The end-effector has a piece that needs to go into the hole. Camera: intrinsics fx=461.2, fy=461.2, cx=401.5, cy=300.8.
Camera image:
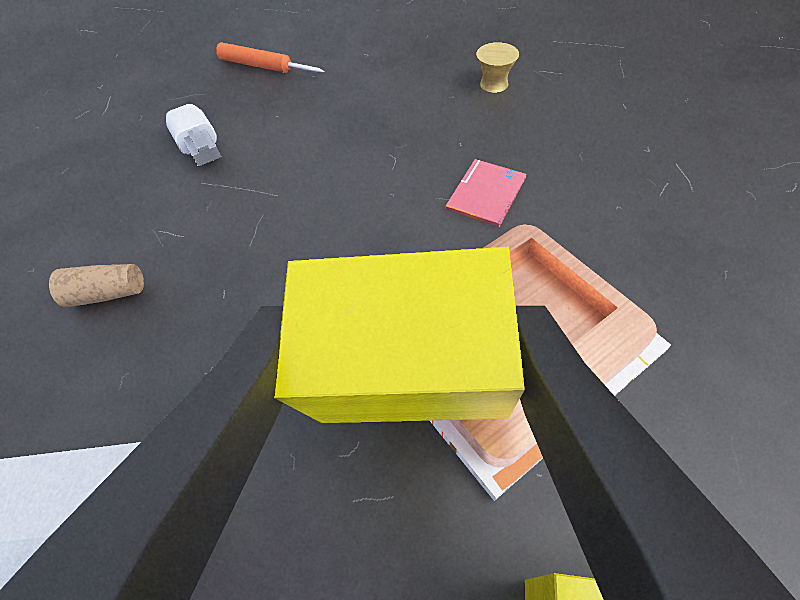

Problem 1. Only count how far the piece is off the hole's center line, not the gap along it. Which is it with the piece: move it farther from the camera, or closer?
Move it farther from the camera, 27.3 mm.
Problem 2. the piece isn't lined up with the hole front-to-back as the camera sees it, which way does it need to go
back, away from the camera
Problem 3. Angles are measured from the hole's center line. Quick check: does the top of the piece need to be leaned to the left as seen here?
No.
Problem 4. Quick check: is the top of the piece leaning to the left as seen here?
Yes.
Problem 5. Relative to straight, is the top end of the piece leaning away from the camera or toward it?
It leans 11 degrees toward the camera.
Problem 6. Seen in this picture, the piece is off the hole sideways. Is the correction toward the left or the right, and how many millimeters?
Toward the right, 27.1 mm
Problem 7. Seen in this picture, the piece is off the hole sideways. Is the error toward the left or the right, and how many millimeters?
Toward the left, 27.1 mm
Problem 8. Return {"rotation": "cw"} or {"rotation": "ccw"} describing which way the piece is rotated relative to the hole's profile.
{"rotation": "cw"}
